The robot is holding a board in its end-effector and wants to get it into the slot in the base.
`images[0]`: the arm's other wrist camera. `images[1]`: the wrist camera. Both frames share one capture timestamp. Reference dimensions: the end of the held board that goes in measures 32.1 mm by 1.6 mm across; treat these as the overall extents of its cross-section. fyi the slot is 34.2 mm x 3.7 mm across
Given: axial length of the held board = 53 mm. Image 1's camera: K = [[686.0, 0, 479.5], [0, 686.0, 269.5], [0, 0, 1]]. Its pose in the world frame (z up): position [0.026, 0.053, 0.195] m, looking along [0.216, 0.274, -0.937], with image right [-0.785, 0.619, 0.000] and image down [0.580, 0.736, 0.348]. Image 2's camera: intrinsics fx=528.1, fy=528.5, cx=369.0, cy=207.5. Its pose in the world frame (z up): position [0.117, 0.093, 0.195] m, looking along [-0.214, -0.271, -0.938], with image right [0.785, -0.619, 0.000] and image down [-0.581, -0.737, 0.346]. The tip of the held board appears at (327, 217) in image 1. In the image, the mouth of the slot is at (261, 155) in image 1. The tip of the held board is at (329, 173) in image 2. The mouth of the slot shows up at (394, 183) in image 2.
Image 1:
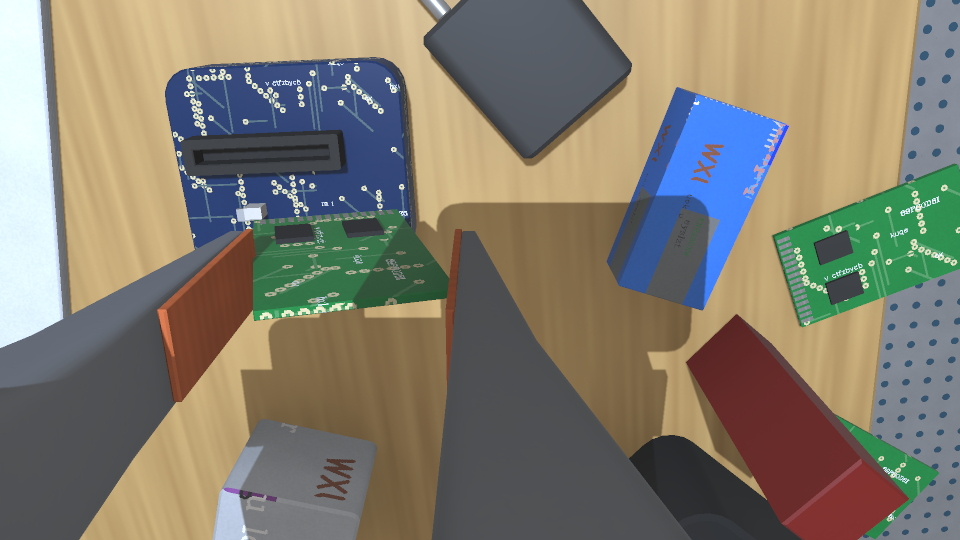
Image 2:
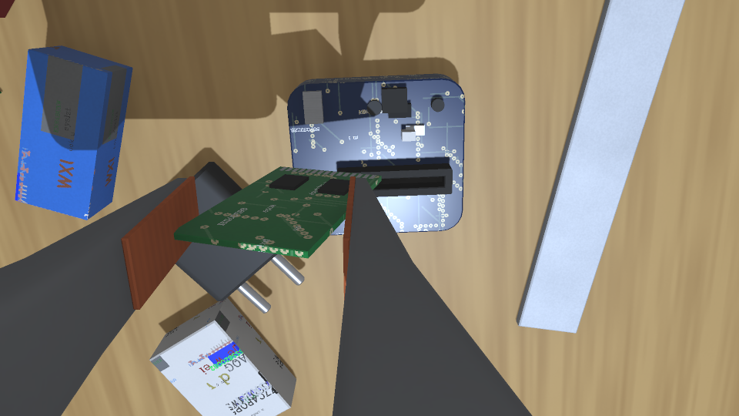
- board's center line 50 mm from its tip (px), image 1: (356, 296)
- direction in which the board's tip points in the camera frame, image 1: [-0.30, -0.33, 0.90]
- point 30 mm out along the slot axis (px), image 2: (399, 215)
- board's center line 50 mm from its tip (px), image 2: (244, 239)
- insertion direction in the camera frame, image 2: [0.00, -0.35, 0.94]
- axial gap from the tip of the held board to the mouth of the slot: 22 mm
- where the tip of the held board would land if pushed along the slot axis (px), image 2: (334, 154)
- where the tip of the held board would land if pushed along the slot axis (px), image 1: (344, 194)
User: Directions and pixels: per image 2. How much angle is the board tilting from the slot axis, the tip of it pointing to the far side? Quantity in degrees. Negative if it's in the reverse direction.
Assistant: -1
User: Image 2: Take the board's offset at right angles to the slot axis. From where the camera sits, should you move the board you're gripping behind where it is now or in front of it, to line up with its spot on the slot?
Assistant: Behind
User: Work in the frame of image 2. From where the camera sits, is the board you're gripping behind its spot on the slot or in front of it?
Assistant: In front
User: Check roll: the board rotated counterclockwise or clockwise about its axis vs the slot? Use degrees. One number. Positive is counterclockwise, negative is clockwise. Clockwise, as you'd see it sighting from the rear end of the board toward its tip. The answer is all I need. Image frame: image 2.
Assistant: -2
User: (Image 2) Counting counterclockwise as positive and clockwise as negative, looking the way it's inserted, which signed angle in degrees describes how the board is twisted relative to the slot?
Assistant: -2°
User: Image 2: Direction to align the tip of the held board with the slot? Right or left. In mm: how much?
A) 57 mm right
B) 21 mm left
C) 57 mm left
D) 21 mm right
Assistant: D
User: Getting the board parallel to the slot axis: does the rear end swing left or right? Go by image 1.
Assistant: left
